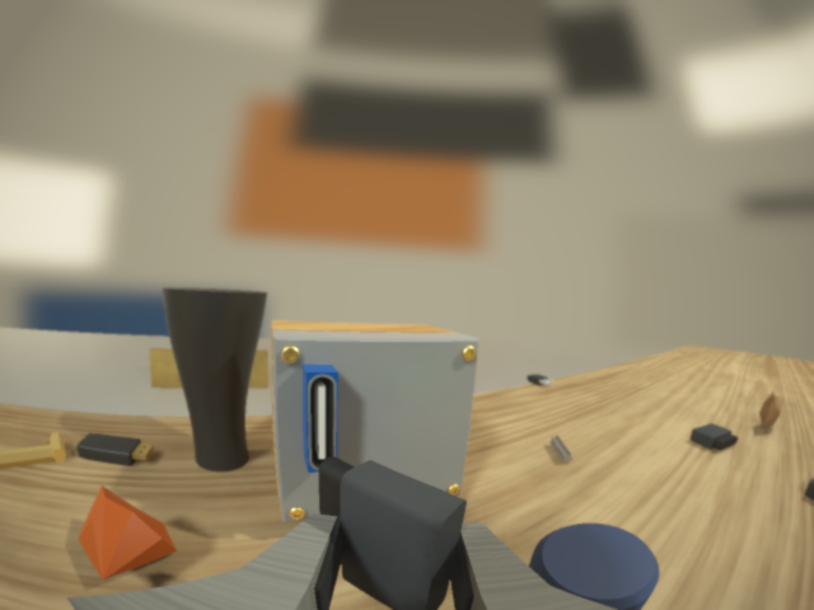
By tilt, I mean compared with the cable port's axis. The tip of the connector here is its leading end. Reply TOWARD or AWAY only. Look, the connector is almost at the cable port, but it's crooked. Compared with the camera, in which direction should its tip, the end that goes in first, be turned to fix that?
AWAY
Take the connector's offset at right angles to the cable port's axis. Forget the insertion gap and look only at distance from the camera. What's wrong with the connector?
Too far from the camera.
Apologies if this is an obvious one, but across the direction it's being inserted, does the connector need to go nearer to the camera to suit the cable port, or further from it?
nearer
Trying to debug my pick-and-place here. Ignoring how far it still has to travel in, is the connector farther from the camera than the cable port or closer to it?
Farther
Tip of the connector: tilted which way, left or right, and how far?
30° to the left
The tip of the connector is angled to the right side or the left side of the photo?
It is angled to the left side.
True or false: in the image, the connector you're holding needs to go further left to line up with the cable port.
False
